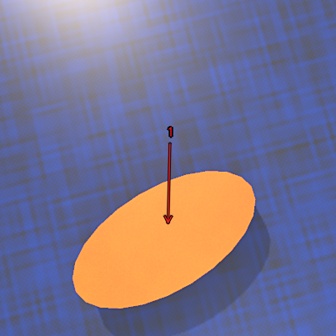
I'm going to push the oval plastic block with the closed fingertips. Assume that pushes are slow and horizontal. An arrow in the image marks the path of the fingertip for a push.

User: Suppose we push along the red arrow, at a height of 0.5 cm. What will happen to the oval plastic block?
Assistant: It slides along with almost no turn.
